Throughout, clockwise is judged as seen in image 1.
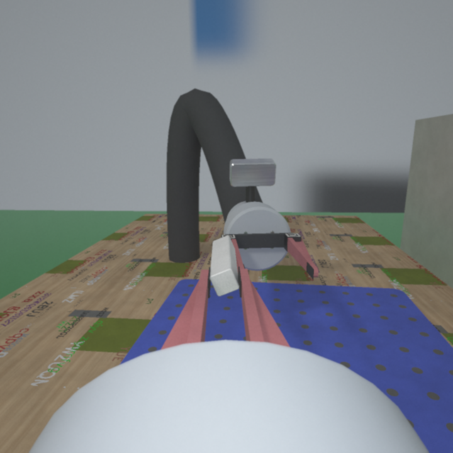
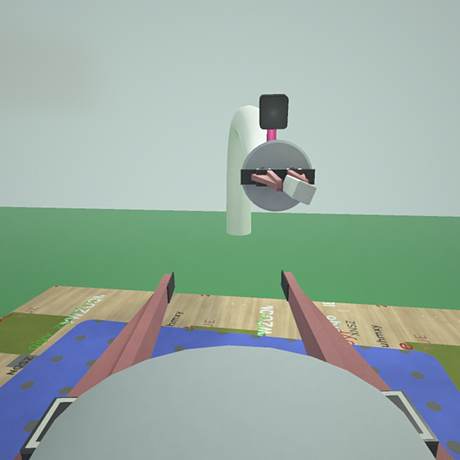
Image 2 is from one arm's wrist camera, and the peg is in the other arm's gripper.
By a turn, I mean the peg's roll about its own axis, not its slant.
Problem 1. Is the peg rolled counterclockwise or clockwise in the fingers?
Counterclockwise
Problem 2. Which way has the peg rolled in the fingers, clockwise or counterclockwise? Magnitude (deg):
22° counterclockwise
